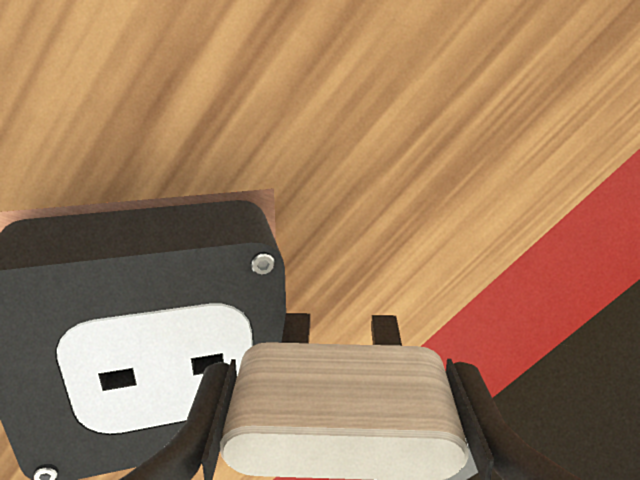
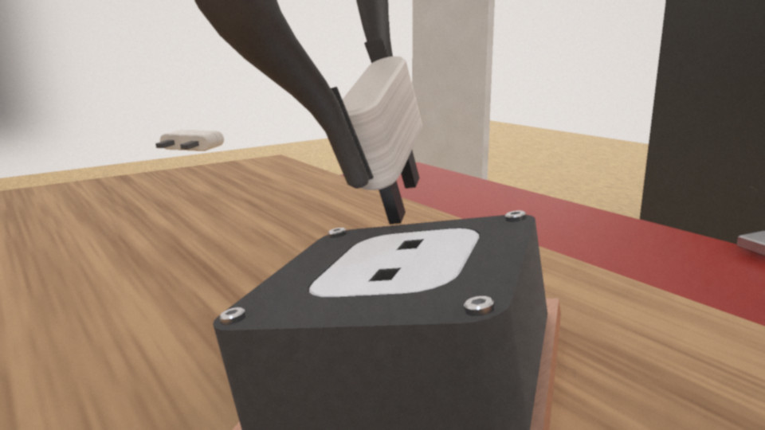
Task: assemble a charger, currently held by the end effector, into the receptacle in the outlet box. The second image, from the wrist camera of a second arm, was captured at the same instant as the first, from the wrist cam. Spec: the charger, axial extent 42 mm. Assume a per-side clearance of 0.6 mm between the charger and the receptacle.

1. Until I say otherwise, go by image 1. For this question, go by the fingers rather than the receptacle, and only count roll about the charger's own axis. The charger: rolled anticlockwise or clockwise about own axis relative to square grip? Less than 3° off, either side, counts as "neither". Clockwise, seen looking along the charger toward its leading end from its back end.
neither
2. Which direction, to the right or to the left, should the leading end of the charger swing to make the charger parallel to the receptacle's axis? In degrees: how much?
left, 16.5°
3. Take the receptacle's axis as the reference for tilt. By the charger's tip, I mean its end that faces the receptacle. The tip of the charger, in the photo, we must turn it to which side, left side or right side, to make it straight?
left
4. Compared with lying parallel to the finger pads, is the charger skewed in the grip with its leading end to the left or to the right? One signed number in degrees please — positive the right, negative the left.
1.4
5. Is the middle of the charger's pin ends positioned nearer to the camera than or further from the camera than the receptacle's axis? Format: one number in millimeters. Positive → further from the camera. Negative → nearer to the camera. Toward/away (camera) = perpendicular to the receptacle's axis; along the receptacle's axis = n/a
-6
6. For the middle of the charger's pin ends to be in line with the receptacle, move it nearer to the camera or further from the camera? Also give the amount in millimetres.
further, 6 mm
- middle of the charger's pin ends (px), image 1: (340, 319)
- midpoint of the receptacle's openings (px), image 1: (163, 371)
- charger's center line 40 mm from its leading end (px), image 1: (343, 450)
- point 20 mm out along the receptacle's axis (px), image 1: (161, 433)
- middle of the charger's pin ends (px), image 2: (405, 201)
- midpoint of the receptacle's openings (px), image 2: (398, 258)
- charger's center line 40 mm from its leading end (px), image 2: (373, 86)
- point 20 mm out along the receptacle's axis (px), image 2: (384, 182)
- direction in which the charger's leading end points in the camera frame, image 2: [0.26, 0.84, 0.48]
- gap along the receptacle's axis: 4 mm
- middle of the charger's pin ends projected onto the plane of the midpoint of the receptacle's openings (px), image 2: (407, 213)
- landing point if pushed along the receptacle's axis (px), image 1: (336, 310)
